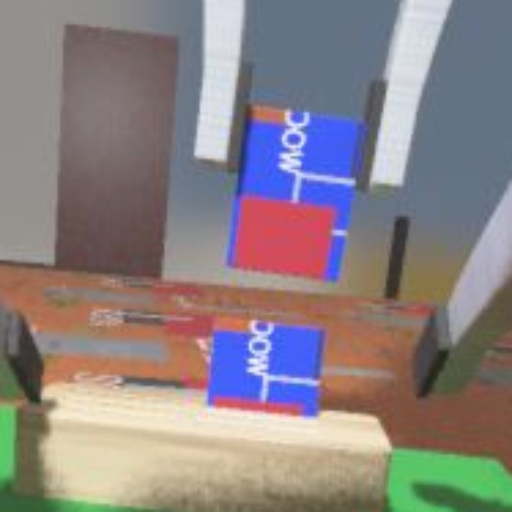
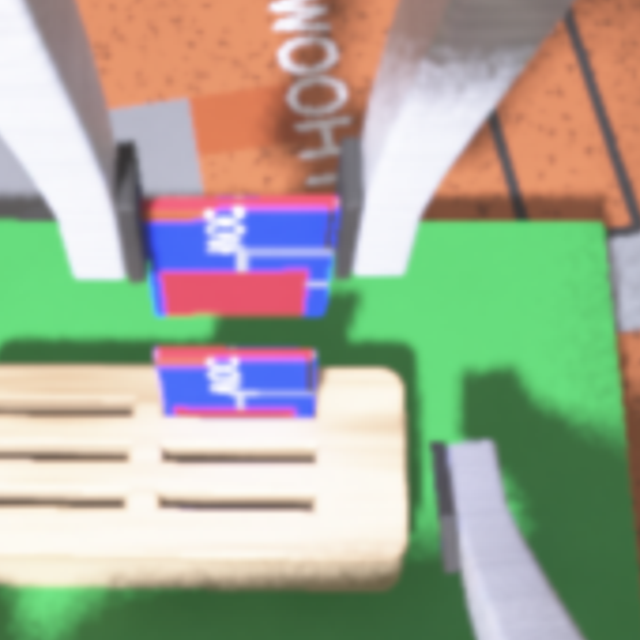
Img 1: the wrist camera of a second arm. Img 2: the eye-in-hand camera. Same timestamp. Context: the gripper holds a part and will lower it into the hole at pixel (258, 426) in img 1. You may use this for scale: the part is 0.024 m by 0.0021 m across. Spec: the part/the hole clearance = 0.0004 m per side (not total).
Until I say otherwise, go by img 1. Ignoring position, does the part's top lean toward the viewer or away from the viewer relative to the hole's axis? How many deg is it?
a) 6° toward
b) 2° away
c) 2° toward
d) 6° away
a

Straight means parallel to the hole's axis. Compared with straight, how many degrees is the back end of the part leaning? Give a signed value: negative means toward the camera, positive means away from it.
-6°

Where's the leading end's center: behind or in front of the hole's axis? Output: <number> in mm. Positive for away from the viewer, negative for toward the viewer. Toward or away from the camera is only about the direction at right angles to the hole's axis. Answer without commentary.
+18

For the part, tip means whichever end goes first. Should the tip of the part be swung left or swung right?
It should be swung right.

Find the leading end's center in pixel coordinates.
[281, 273]

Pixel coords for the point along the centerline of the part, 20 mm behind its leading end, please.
[296, 176]

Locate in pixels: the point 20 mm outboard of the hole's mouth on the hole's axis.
[269, 328]

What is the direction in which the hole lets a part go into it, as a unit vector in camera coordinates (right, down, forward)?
[-0.09, 0.96, 0.28]

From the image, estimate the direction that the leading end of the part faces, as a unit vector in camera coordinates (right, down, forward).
[-0.13, 0.92, 0.37]

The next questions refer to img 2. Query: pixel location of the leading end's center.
[239, 308]

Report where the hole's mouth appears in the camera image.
[236, 499]

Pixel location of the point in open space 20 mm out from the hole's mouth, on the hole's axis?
[230, 450]

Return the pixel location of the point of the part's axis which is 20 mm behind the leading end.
[239, 247]

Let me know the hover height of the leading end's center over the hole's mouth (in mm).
30

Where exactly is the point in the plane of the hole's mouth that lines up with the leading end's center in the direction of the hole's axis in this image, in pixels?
[247, 396]

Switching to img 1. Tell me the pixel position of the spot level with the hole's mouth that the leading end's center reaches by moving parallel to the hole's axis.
[266, 408]

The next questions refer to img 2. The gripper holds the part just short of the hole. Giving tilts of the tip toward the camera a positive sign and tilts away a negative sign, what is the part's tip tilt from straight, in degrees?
-6°

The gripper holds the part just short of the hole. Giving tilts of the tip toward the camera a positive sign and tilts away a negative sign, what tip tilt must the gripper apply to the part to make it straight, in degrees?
+6°
